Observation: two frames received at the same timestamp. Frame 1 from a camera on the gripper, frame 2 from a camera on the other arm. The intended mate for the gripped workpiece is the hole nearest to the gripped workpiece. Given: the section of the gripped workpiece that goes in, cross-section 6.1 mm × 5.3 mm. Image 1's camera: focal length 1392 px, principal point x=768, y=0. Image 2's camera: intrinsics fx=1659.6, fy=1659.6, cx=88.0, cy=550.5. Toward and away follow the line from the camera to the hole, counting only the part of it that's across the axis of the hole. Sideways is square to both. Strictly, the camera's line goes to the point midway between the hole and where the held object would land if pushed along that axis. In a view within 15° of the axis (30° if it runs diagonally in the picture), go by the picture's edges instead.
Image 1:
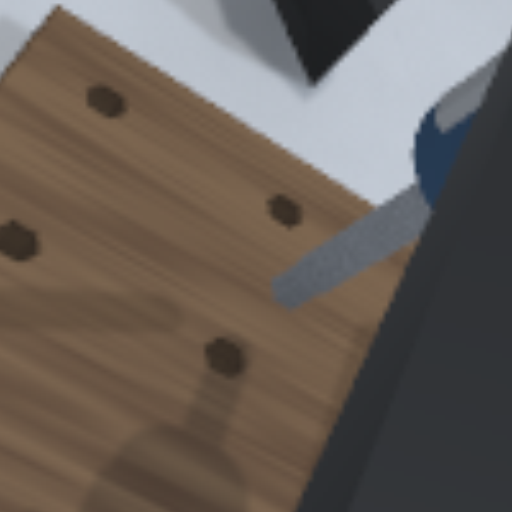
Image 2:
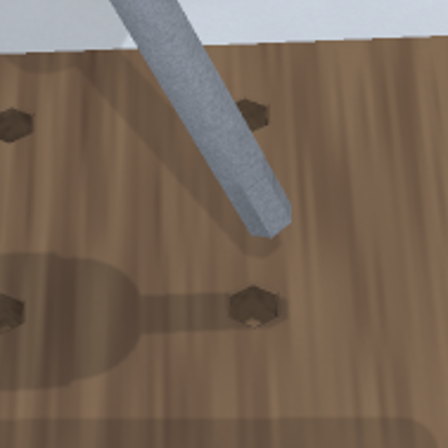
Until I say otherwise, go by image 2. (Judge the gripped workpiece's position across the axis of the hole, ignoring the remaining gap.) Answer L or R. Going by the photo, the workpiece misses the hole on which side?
R

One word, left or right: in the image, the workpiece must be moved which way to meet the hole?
left

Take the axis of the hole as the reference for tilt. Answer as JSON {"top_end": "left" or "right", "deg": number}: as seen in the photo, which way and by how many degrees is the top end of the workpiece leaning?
{"top_end": "left", "deg": 23}

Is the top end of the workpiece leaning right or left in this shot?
Left.
